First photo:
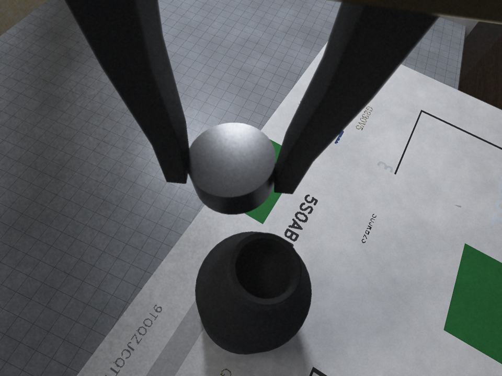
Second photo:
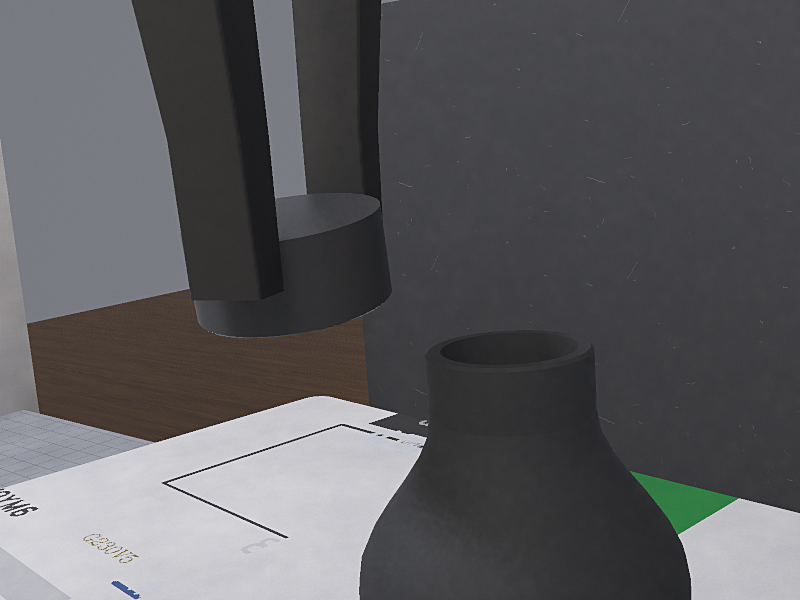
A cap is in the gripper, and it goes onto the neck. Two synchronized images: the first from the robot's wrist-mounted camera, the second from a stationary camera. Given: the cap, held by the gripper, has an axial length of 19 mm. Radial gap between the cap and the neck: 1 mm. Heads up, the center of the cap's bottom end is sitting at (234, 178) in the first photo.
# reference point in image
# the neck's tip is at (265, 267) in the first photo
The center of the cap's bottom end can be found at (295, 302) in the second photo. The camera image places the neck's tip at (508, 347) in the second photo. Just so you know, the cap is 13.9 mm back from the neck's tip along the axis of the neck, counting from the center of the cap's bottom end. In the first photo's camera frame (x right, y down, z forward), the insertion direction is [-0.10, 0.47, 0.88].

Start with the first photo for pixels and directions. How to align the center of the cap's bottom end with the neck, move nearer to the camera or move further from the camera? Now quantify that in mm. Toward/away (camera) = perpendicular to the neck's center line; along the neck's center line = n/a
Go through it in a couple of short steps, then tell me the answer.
The first photo: lower end at (234, 178), neck at (265, 267)
The second photo: lower end at (295, 302), neck at (508, 347)
Let g be the gap along the axis, d the offset away from the first photo's camera, and s the offset to the right in the first photo
s ≈ -26.2 mm
In the first photo it looks 30.0 mm out along the axis: 0.28 g + 0.92 d + 0.27 s = 30.0
In the second photo it looks 11.6 mm out along the axis: 0.97 g + 0.1 d + 0.21 s = 11.6
Solving: g = 13.9 mm, d = 36.1 mm
So: nearer, 36.1 mm
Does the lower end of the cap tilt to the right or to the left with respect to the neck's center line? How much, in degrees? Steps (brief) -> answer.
Lower end at (234, 178)
10 mm back along its center line: (232, 167)
If it were straight, that would be at (235, 167)
The difference has a component of 3.1 px to the left
At about 2.08 px/mm, that's 3.1 / 2.08 = 1.5 mm
Its upper end leans asin(1.5 / 10) = 9° that way, so its lower end points to the right
So: right, 9 degrees
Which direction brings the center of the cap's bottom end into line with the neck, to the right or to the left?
right
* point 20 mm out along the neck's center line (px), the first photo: (272, 255)
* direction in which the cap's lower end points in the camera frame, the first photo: [0.05, 0.48, 0.87]
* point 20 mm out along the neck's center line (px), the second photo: (503, 256)
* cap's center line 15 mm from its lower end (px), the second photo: (283, 234)
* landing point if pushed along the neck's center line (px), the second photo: (301, 366)
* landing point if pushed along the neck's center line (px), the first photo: (233, 190)
